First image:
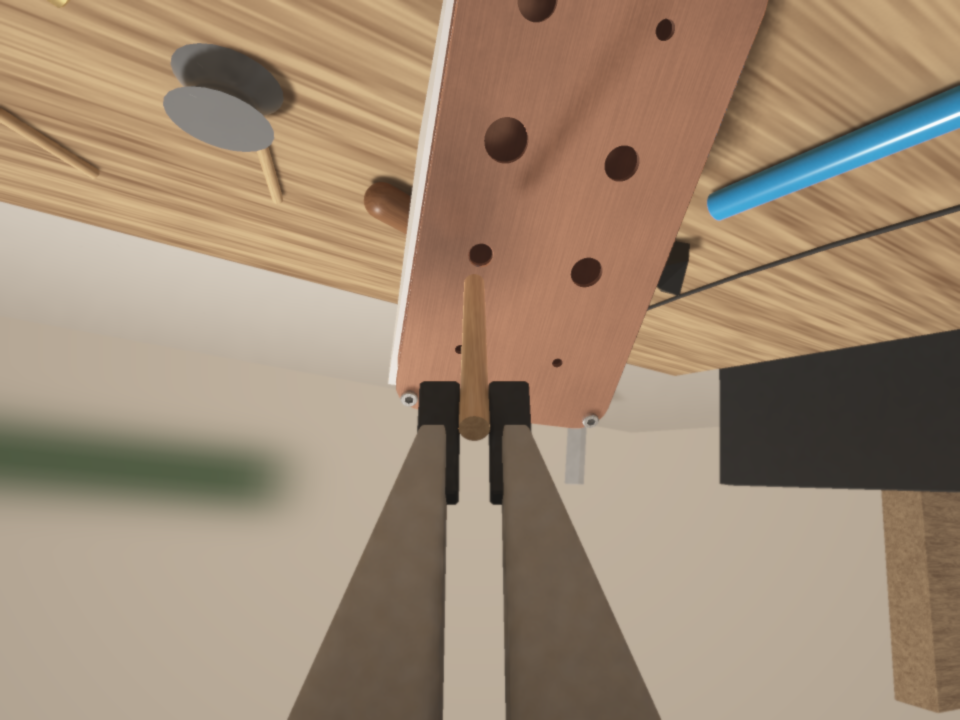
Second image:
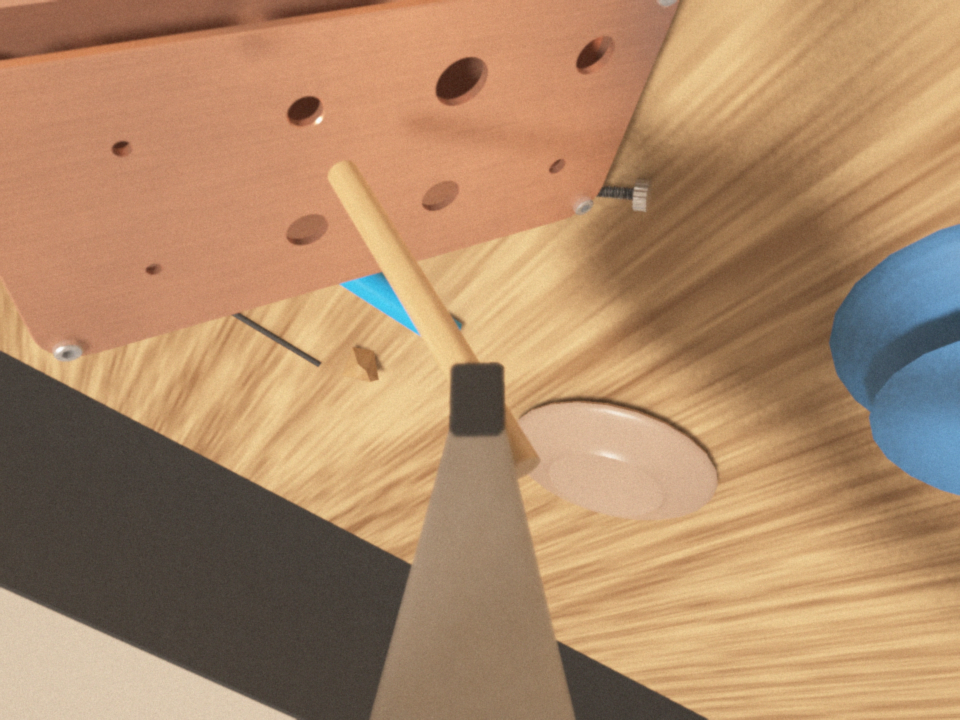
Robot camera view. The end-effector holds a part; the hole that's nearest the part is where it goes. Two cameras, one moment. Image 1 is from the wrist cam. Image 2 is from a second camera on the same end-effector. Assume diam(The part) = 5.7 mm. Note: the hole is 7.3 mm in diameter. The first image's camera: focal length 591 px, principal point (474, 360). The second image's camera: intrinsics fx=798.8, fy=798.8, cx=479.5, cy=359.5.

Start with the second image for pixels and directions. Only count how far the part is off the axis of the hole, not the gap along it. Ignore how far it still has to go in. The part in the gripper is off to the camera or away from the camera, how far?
To the camera, 4 mm.
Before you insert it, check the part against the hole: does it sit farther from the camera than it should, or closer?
Closer
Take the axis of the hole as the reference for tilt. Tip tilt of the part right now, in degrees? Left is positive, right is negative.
+2°
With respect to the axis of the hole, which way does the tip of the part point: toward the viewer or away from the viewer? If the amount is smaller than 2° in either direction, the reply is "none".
away
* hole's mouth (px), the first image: (481, 255)
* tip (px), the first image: (474, 283)
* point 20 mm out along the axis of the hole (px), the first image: (486, 282)
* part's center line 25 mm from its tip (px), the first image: (474, 325)
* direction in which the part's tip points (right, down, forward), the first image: [0.00, -0.52, 0.86]
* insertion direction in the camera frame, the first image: [-0.07, -0.53, 0.84]
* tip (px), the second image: (342, 173)
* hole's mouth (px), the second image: (306, 112)
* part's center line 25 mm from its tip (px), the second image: (401, 269)
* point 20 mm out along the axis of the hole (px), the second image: (345, 184)
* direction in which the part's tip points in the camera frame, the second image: [-0.47, -0.75, 0.47]
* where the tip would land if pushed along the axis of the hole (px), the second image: (302, 99)
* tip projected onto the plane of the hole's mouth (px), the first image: (469, 255)
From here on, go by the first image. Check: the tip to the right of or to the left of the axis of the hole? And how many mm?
4 mm left
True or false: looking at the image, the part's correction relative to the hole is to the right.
True
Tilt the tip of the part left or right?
Left
